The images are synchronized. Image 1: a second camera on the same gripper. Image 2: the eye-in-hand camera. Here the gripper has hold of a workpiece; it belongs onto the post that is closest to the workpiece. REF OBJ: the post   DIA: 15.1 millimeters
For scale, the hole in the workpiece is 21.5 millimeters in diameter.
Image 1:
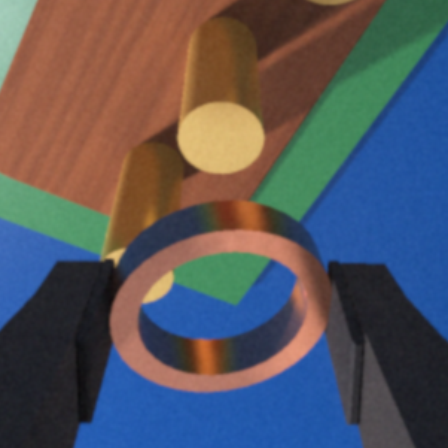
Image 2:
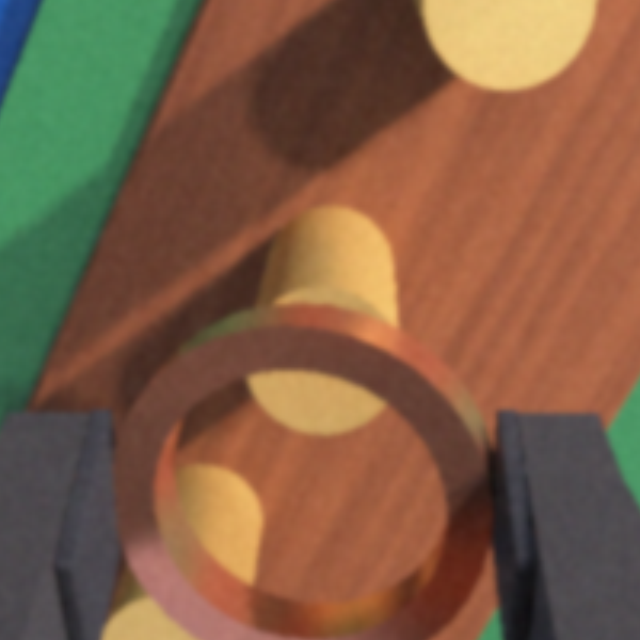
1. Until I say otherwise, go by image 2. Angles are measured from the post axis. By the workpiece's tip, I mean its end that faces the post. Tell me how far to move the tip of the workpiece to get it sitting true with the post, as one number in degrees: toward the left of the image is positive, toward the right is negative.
8°

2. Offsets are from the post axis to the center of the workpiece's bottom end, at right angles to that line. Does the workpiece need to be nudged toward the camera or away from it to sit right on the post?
Away from it
